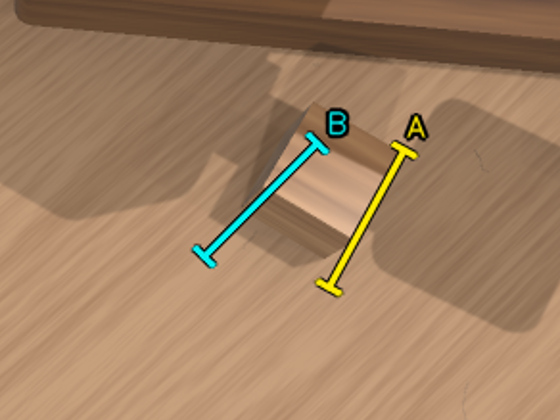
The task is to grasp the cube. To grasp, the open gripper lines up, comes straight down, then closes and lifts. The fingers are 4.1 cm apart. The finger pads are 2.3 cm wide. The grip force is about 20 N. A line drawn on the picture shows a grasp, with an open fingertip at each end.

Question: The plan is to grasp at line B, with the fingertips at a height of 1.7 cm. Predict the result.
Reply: A finger hits the cube on the way in.
